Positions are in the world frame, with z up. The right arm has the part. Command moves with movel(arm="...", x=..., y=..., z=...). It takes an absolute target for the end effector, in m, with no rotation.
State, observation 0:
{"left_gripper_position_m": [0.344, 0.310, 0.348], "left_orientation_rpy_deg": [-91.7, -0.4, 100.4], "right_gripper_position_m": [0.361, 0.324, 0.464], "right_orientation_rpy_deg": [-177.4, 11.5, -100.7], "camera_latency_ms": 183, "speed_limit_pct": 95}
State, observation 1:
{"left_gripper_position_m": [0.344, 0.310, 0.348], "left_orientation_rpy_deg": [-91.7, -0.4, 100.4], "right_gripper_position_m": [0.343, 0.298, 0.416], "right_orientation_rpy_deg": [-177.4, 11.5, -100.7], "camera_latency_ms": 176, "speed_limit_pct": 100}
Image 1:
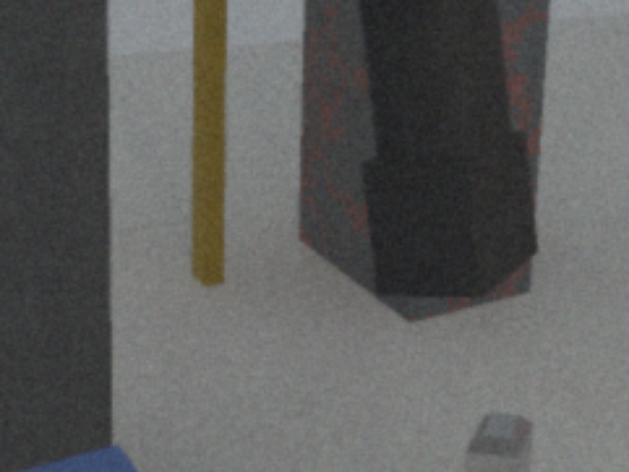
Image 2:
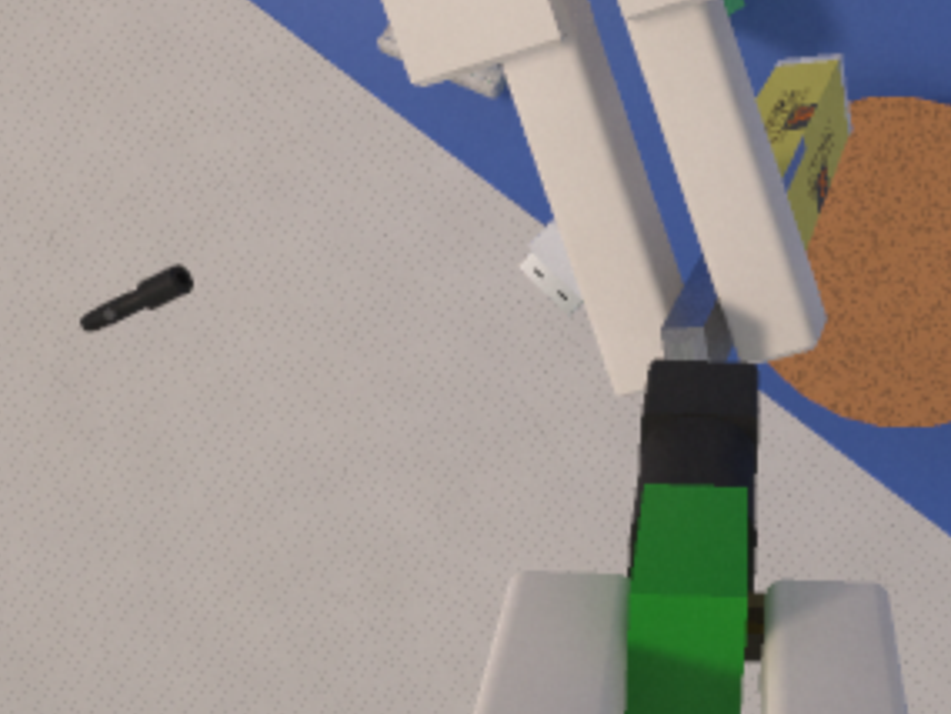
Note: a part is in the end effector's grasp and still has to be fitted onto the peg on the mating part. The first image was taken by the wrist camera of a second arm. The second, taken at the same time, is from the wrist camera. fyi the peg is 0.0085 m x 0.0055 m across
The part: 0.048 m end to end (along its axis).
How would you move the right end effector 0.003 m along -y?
movel(arm="right", x=0.343, y=0.295, z=0.416)

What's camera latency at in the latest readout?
176 ms
